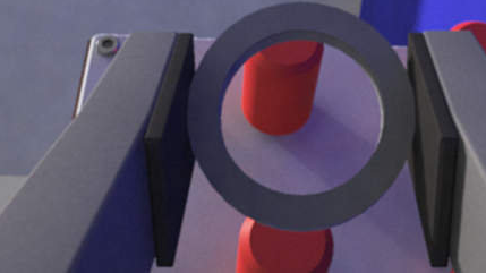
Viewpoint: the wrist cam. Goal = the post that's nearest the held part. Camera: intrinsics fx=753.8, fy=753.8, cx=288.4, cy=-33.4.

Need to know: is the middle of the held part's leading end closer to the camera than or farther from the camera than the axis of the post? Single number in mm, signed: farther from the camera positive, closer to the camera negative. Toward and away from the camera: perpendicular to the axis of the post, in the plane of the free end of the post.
0
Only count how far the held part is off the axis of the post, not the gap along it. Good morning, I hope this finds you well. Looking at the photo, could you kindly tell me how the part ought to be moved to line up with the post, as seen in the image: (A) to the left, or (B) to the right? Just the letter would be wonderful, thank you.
B
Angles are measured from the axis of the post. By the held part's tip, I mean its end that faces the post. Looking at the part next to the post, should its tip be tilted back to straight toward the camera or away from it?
Its tip should be tilted back toward the camera.
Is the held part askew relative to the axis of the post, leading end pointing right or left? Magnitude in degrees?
Right, 2.1°
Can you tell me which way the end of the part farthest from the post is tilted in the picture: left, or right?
Left
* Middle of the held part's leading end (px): [301, 116]
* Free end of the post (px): [287, 239]
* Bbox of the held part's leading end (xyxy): [192, 14, 410, 230]
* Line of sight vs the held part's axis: 12.7°
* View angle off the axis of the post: 22.4°
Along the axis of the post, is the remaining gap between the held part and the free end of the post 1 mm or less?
No
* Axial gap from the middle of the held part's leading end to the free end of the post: 48 mm
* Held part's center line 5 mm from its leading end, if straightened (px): [304, 99]
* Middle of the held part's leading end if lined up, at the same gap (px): [313, 116]
